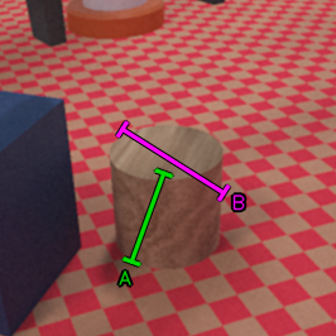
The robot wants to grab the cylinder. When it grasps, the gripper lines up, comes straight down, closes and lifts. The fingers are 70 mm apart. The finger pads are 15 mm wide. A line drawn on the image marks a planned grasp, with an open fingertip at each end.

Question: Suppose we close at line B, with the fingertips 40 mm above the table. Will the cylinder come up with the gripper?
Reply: Yes
